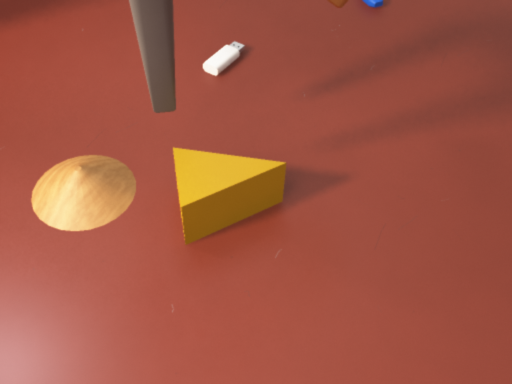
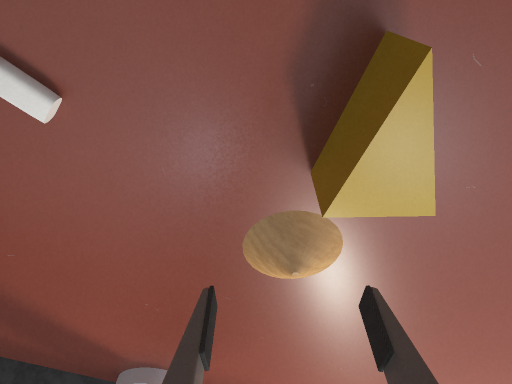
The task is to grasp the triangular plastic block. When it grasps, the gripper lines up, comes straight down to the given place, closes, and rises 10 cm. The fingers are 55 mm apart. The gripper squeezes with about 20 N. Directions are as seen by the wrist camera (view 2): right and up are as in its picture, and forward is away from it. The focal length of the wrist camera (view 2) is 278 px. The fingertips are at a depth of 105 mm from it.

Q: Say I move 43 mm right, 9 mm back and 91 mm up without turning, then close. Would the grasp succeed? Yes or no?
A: Yes

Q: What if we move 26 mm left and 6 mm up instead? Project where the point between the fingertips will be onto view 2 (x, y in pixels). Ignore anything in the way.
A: (219, 280)

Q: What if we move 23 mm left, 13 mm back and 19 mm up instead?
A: (222, 254)
